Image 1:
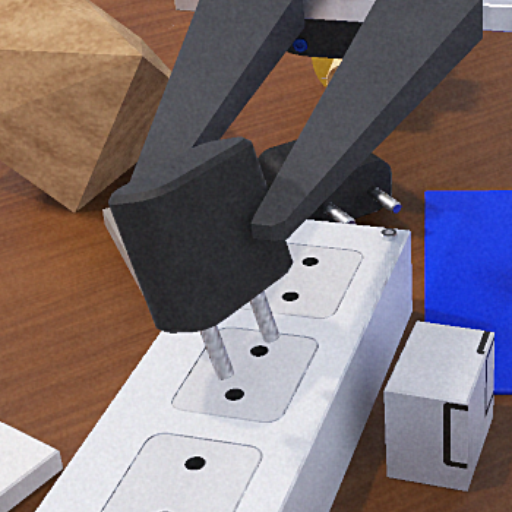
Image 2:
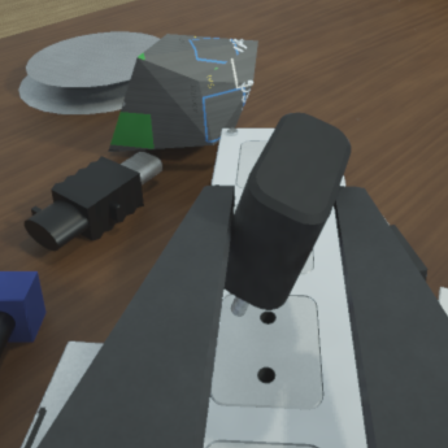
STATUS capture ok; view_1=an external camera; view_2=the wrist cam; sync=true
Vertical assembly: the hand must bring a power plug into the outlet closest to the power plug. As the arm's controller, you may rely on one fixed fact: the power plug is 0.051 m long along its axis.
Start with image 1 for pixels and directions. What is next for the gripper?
Tilt the power plug's top 13° to the right and 15° toward the viewer, pivoting on its tip. Turn it 16° anticlockwise, as seen from its top. Move the power plug 1.0 mm to the left and 10.9 mm away from the viewer. Then slide it straight in.
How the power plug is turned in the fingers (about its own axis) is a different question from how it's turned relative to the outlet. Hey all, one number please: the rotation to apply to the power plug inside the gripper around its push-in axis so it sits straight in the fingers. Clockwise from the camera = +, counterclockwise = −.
-18°
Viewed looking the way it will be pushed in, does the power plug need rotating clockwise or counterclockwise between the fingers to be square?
counterclockwise
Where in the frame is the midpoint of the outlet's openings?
[247, 372]
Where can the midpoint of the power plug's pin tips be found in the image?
[249, 357]
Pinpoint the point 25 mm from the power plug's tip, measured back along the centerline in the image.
[216, 266]
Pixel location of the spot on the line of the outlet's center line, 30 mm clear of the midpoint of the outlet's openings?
[237, 274]
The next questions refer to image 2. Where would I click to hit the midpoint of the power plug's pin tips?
[249, 284]
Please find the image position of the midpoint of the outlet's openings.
[267, 344]
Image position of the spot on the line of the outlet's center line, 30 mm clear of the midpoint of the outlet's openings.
[264, 260]
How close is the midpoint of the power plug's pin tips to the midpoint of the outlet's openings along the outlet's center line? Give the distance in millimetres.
12.4 mm
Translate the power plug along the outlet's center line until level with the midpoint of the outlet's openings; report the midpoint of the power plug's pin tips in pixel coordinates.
[250, 316]
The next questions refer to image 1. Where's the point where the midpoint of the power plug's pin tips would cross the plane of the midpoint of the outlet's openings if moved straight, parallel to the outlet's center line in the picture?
[254, 397]
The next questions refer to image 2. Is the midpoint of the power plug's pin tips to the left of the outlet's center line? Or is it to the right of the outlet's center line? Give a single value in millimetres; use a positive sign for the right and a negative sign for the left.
-4.6
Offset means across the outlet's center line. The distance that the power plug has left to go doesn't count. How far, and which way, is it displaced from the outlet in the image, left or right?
4.6 mm left
